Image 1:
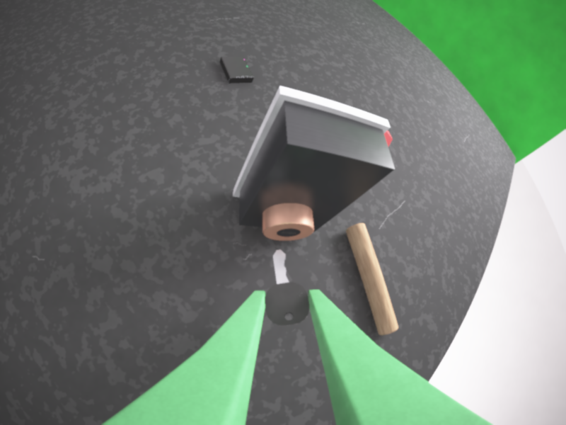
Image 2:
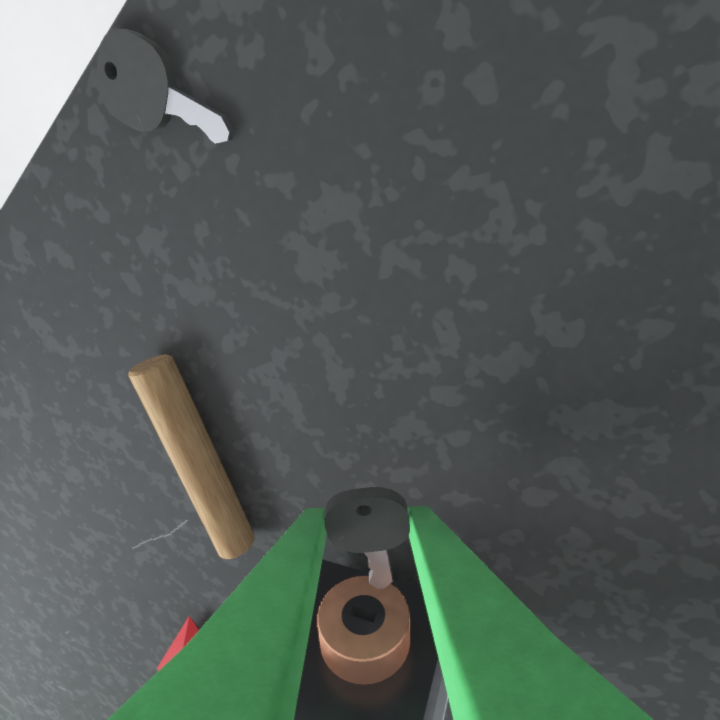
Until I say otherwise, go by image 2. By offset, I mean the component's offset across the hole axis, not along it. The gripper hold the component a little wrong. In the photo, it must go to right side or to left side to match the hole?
Left side

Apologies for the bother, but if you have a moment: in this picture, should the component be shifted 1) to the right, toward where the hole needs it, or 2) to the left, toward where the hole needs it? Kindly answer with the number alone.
2

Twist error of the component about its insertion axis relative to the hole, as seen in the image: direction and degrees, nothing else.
counterclockwise 21°

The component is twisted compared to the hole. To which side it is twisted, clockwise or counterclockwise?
Counterclockwise

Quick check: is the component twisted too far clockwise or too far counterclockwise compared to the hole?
counterclockwise

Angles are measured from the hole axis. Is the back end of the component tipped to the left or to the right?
left

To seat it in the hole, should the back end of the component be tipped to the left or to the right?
right

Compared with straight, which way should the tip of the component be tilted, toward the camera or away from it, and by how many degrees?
Toward the camera, 7°

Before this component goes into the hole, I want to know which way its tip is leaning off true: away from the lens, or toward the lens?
Away from the lens

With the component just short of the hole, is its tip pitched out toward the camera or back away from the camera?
Back away from the camera

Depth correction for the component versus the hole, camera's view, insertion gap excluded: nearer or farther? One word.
nearer

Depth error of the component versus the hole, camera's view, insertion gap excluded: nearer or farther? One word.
farther
